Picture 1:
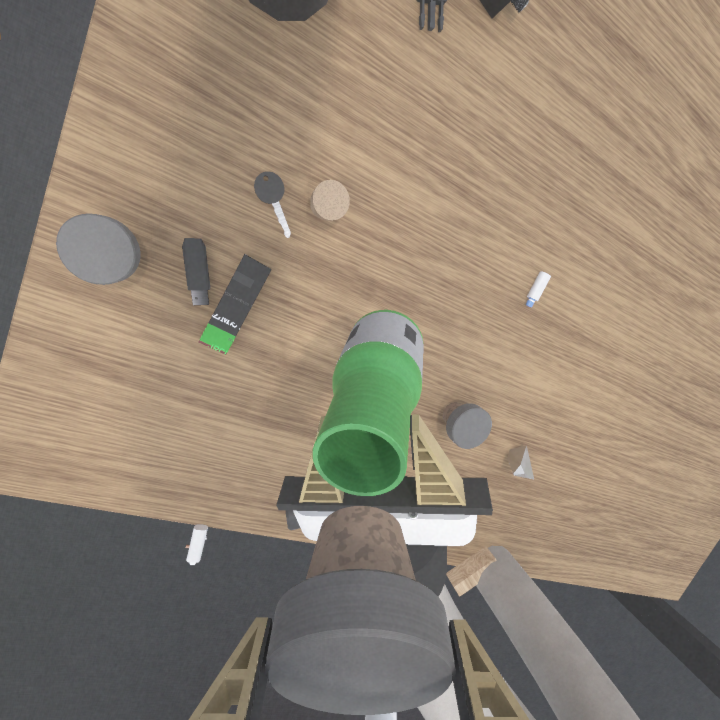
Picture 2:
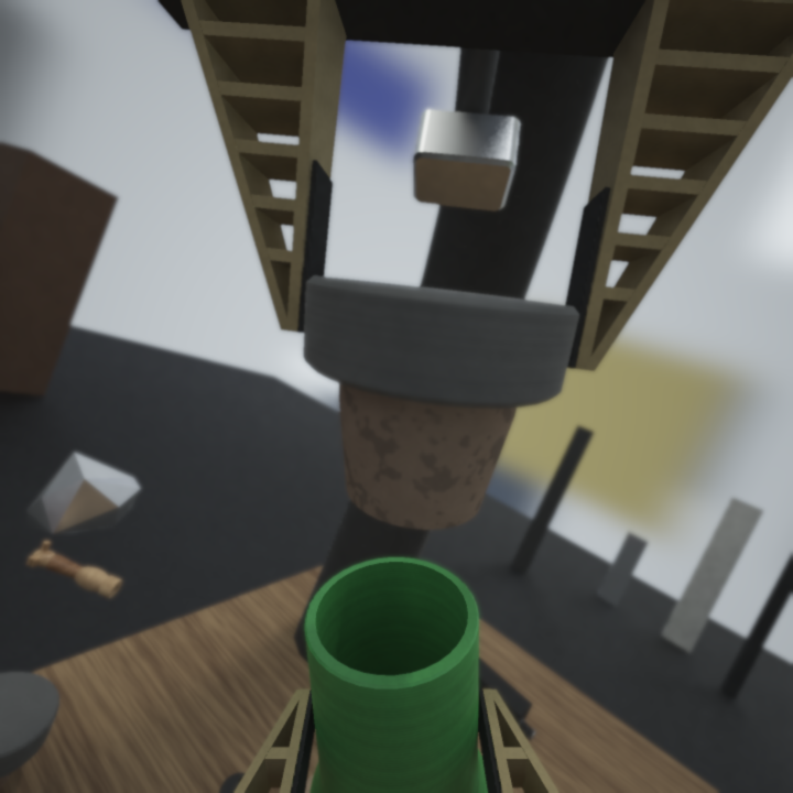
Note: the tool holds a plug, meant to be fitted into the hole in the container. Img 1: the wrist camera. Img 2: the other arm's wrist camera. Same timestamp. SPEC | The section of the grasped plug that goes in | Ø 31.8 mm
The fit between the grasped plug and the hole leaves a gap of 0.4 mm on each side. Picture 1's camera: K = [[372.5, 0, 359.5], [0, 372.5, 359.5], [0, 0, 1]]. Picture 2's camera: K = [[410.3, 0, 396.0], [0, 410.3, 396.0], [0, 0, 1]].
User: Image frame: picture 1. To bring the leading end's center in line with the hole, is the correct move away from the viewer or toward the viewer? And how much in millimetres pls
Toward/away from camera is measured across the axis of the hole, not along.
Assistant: Toward, 0.8 mm
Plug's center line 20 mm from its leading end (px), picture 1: (360, 599)
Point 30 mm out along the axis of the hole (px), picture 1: (342, 530)
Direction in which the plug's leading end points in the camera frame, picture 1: [0.01, -0.51, 0.86]
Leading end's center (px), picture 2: (413, 489)
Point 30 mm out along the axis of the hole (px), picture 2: (385, 480)
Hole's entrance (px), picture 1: (358, 462)
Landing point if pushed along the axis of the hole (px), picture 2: (417, 615)
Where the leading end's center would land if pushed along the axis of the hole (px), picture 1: (372, 467)

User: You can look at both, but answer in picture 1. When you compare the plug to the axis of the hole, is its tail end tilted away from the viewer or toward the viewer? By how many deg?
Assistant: 0 deg
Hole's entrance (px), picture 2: (391, 608)
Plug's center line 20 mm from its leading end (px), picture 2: (426, 391)

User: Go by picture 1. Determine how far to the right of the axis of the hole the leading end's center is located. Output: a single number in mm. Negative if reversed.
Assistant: 5.8

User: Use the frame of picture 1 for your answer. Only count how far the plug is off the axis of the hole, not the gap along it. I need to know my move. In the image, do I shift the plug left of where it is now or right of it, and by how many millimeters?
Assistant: Left of it, 5.8 mm
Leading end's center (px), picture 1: (361, 532)

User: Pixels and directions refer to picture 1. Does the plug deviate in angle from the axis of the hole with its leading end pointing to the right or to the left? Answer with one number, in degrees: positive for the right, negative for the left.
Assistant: -9

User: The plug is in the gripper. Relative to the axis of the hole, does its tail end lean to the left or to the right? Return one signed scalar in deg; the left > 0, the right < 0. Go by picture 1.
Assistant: -9

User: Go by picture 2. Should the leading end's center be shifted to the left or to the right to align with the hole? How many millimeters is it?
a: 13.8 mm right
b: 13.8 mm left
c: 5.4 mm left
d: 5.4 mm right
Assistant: c

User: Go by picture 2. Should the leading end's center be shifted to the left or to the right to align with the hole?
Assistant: Left

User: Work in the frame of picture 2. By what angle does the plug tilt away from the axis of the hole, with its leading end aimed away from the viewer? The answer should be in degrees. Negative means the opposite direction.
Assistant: 3
